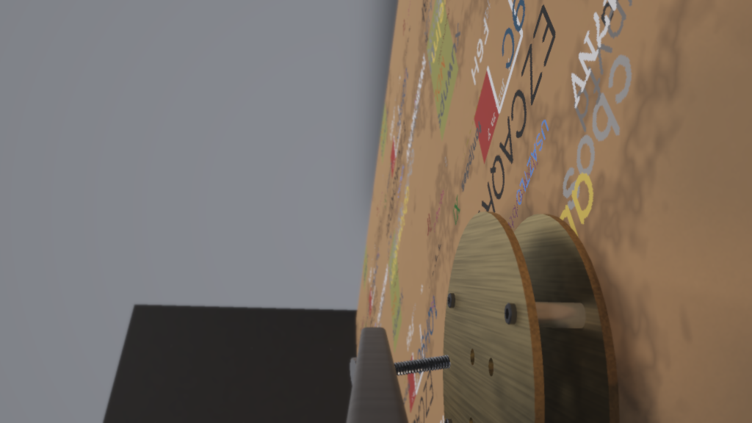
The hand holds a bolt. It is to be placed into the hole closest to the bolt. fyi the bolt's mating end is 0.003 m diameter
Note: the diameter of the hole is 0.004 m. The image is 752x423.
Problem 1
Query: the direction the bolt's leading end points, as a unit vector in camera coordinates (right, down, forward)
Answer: [0.96, -0.07, 0.29]

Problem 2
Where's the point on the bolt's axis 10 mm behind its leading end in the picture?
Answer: (405, 367)

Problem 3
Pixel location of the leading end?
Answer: (448, 361)

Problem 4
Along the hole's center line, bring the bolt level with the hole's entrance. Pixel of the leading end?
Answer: (488, 362)

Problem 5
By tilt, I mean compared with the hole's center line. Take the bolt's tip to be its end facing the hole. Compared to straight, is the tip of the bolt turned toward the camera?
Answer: No

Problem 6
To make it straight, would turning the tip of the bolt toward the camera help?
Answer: Yes

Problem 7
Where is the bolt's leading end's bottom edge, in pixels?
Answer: (449, 368)

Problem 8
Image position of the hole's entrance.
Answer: (491, 367)

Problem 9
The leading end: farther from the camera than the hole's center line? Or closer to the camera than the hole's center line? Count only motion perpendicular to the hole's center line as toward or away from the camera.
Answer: Farther

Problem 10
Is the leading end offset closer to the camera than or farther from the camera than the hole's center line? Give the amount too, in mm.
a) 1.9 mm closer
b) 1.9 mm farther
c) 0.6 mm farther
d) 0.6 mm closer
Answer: b

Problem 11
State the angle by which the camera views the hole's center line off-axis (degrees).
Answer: 74.3°

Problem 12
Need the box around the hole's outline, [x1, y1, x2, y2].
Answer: [488, 357, 493, 376]

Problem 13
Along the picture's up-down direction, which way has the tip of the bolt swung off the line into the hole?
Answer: Upward

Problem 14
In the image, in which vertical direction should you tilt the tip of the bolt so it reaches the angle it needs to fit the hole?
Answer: Down

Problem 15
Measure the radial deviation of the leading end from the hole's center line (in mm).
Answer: 2.2 mm
